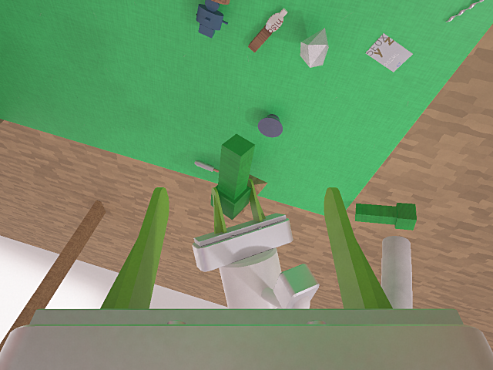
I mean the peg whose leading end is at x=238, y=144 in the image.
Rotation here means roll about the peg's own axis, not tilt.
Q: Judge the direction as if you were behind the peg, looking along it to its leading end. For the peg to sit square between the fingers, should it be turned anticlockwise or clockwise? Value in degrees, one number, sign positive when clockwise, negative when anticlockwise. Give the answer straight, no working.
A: -29
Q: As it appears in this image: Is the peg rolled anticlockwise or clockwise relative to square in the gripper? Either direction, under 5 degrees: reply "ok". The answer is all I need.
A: anticlockwise
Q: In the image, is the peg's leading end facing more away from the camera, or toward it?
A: toward
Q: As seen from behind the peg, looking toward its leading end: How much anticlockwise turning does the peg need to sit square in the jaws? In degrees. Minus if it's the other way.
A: 29
